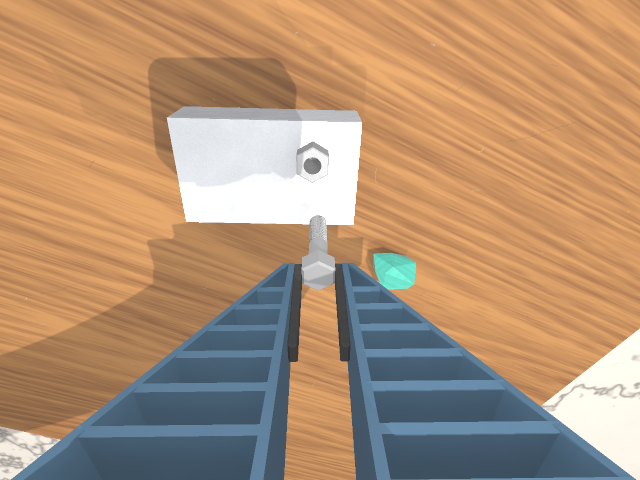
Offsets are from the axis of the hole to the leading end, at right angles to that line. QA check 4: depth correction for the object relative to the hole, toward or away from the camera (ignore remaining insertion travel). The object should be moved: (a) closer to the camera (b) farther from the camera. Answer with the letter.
a

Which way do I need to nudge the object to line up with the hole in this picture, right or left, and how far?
Left, 2 mm

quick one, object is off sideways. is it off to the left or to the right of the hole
to the right

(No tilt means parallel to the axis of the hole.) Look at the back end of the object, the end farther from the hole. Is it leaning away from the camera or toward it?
Away
